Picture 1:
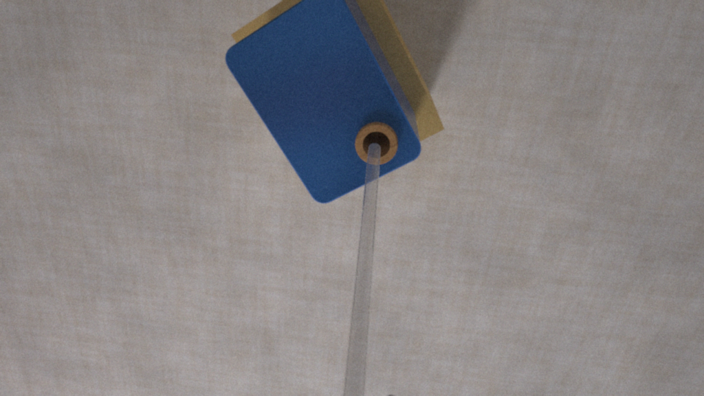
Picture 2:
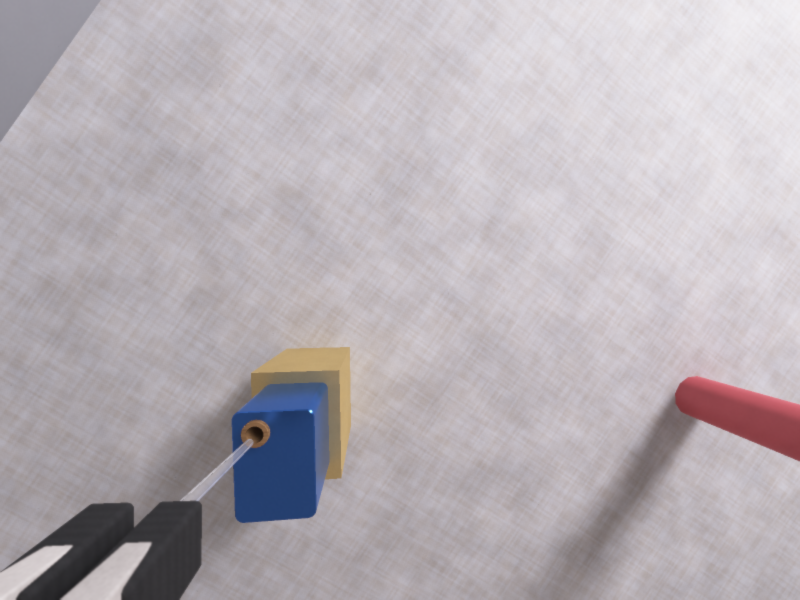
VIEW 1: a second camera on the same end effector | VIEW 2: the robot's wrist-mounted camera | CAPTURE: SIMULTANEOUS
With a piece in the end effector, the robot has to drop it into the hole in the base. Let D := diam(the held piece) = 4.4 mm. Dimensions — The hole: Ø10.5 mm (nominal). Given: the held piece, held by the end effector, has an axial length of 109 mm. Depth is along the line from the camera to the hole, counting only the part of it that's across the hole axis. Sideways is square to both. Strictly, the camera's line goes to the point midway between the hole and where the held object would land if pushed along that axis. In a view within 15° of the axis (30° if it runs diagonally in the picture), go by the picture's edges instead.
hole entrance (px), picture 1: (376, 144)
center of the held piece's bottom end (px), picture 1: (374, 148)
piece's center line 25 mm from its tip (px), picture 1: (370, 192)
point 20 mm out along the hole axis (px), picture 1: (374, 162)
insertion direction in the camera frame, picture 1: [0.08, -0.41, 0.91]
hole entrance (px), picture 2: (254, 435)
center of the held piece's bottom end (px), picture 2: (249, 443)
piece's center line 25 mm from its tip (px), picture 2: (235, 456)
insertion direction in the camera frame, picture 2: [-0.09, -0.05, 0.99]
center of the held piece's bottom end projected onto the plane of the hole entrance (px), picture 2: (254, 436)
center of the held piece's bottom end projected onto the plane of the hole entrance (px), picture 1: (375, 142)

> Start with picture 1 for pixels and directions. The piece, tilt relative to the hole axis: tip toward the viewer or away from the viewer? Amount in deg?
16 degrees toward

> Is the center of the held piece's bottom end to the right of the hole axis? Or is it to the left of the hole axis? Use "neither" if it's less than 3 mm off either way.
neither

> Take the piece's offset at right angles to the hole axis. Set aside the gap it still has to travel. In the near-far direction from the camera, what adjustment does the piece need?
Move it farther from the camera.
